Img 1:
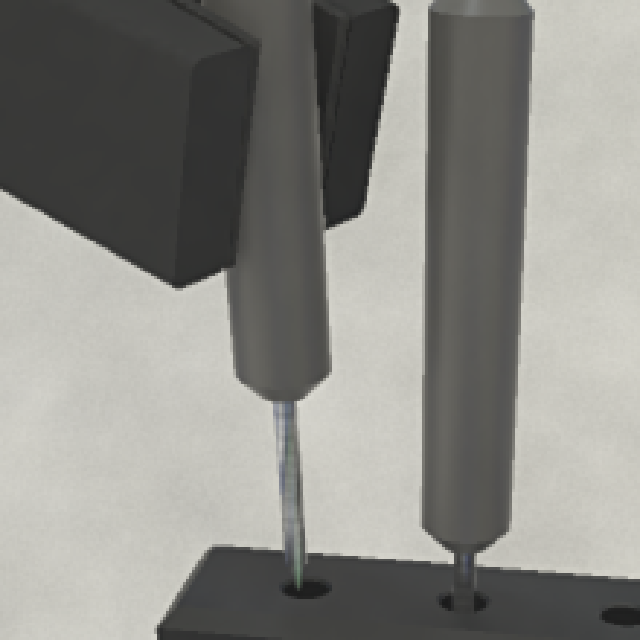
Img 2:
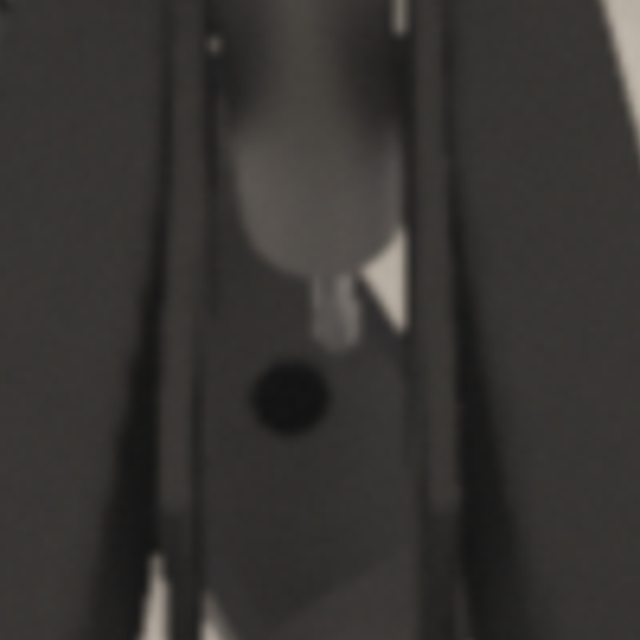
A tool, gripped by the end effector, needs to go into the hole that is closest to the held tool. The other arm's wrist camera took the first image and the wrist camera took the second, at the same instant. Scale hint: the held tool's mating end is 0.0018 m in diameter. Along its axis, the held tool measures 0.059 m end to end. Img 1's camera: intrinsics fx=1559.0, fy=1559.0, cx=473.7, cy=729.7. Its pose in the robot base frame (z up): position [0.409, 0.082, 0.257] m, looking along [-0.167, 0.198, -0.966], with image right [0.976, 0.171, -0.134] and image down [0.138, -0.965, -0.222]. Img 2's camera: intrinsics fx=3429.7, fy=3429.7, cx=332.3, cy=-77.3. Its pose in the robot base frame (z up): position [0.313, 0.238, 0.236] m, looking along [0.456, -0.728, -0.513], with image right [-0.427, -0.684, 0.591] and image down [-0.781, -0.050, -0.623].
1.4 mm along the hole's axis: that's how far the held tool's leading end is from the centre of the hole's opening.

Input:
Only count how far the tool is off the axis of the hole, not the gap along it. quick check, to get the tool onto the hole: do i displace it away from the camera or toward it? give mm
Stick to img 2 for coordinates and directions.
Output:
toward the camera, 1 mm
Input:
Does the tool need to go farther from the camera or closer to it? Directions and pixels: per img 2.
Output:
Closer to the camera, by 1 mm.
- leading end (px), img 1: (298, 588)
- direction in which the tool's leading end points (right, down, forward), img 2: [0.04, 0.47, 0.88]
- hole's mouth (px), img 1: (305, 587)
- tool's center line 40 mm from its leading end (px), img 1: (261, 67)
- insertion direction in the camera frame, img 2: [0.08, 0.47, 0.88]
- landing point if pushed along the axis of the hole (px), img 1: (298, 603)
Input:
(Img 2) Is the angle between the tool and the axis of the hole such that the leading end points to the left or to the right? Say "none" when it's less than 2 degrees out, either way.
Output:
left
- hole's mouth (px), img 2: (289, 395)
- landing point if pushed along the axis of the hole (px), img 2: (341, 363)
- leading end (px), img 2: (338, 353)
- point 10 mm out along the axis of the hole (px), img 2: (268, 320)
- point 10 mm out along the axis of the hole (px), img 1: (302, 476)
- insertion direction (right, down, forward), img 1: [-0.03, 0.85, 0.53]
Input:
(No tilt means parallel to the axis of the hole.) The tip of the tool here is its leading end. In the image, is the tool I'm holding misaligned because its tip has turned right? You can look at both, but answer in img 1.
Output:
Yes
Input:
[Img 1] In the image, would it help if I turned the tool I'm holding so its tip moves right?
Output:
No
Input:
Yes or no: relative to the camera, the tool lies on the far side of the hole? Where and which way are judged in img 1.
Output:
No
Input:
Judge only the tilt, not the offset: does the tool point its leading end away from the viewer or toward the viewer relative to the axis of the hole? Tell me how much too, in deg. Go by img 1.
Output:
away, 2 degrees
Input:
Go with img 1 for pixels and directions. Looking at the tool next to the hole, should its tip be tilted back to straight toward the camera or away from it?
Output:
Its tip should be tilted back toward the camera.
